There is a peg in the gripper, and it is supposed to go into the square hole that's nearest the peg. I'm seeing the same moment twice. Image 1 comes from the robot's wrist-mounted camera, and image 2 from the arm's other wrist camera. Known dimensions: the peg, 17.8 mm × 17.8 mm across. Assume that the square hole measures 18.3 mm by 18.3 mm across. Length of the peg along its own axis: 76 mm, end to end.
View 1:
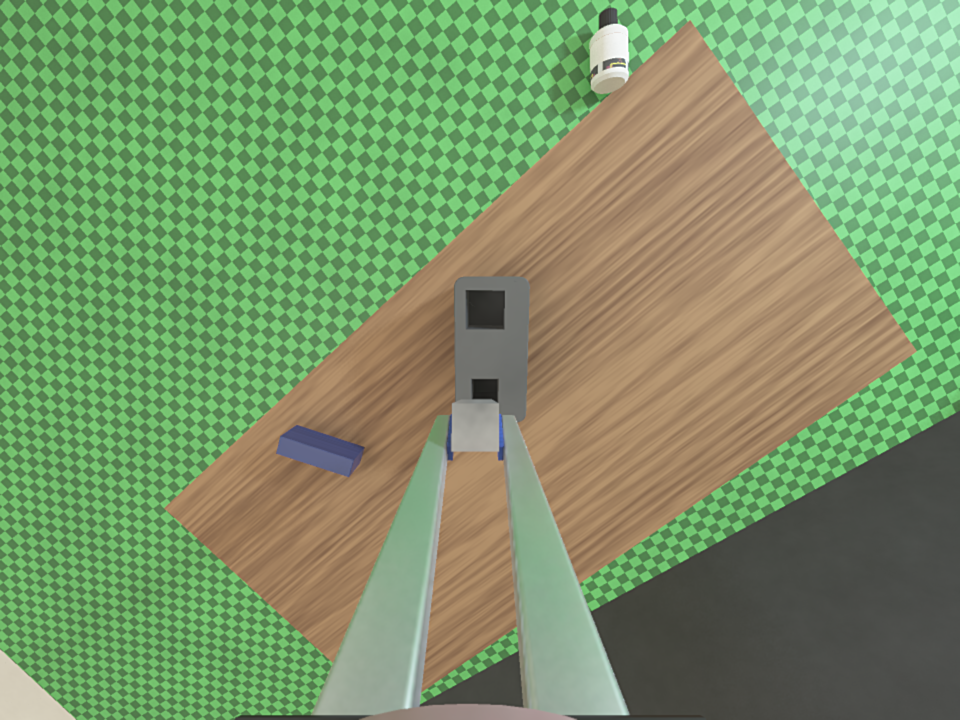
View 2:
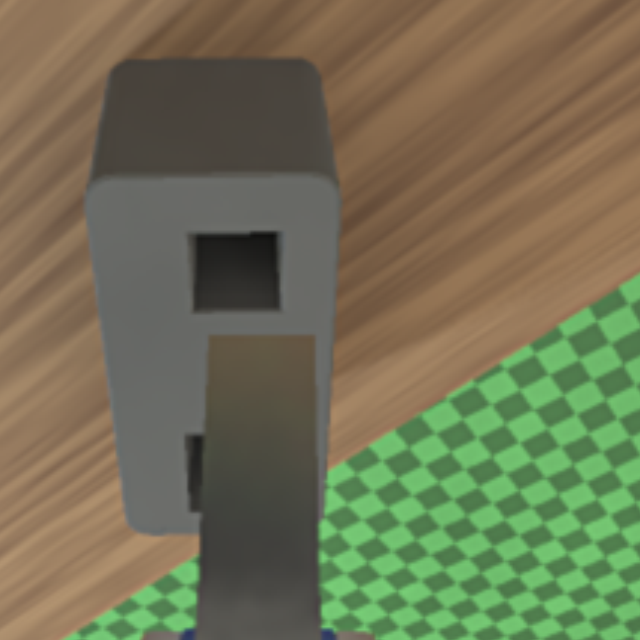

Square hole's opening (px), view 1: (484, 392)
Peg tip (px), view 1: (476, 414)
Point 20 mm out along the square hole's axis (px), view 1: (483, 400)
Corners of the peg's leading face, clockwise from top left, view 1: (461, 399), (491, 399), (491, 429), (461, 429)
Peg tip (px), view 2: (261, 366)
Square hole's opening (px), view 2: (236, 273)
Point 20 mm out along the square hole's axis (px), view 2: (238, 331)
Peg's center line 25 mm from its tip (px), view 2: (260, 491)
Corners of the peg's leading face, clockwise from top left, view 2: (208, 334), (315, 335), (311, 396), (212, 395)
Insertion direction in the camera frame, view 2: [-0.03, -0.68, 0.73]
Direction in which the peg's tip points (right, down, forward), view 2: [0.00, -0.86, 0.52]
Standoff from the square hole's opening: 35.5 mm
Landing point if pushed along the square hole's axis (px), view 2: (256, 257)
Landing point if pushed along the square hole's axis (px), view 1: (478, 397)
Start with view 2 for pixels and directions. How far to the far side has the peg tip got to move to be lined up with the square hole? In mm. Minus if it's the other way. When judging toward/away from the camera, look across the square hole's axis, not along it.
3.6
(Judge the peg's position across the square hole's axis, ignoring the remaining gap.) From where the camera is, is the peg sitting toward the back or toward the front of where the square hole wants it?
front
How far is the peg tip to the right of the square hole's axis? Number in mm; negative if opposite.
4.1
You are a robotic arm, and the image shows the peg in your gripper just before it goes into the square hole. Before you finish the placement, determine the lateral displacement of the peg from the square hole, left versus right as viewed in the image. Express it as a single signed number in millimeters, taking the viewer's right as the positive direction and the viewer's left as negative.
+4.1 mm
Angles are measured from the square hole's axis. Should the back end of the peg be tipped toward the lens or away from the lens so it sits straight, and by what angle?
Toward the lens, 15.8°
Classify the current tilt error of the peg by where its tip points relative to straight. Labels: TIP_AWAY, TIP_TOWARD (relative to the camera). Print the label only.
TIP_TOWARD
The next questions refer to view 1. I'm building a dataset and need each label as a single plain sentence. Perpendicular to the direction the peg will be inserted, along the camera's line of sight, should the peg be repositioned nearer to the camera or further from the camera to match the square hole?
It should be repositioned nearer to the camera.
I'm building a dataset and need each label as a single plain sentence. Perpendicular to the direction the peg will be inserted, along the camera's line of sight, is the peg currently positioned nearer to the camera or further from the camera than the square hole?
It is positioned further from the camera.
